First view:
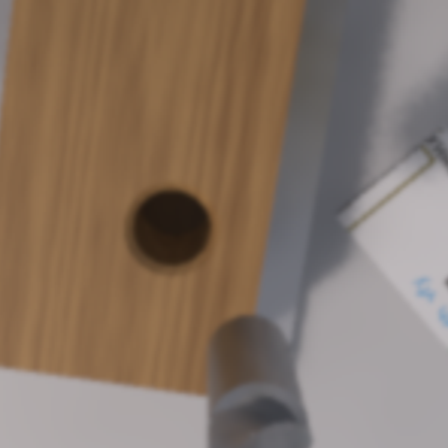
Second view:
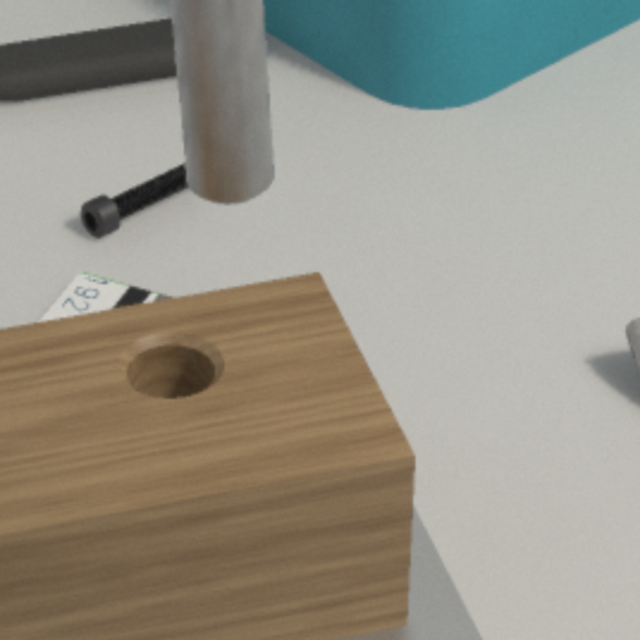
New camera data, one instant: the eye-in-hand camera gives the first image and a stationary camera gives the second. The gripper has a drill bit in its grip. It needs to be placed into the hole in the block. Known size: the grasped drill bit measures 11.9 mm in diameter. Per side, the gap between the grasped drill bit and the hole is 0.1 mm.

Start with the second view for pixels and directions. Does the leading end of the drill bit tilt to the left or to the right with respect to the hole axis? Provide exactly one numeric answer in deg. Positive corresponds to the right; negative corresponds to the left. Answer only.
4

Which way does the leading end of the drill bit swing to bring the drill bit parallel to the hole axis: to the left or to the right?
left

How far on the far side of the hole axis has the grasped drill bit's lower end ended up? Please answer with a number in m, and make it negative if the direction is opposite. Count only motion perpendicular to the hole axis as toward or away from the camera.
0.016

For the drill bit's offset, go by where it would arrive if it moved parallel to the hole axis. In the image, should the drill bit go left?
Yes

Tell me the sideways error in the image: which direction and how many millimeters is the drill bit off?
Right, 8 mm

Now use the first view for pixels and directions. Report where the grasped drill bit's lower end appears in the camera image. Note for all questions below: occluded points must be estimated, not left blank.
(248, 353)

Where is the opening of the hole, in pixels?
(171, 229)

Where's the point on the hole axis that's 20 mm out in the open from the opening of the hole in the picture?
(167, 259)

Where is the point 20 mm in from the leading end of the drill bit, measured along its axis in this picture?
(252, 388)

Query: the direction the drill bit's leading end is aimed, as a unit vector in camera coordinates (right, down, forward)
[0.00, -0.17, 0.98]

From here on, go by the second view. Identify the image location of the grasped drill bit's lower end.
(231, 183)

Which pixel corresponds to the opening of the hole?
(170, 364)

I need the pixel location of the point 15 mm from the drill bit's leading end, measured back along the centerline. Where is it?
(223, 90)

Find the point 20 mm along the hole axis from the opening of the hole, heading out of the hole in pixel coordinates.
(168, 243)

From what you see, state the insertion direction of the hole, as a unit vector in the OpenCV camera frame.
[0.03, 0.72, 0.69]

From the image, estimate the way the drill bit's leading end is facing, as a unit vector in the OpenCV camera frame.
[0.09, 0.70, 0.71]

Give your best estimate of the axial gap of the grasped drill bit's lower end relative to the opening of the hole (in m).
0.018 m

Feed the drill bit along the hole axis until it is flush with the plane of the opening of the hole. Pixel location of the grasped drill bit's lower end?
(231, 293)

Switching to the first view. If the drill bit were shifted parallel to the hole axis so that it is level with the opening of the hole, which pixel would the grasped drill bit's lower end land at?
(245, 320)

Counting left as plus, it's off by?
-11 mm

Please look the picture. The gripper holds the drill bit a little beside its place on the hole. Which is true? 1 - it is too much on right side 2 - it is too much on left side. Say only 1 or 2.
1
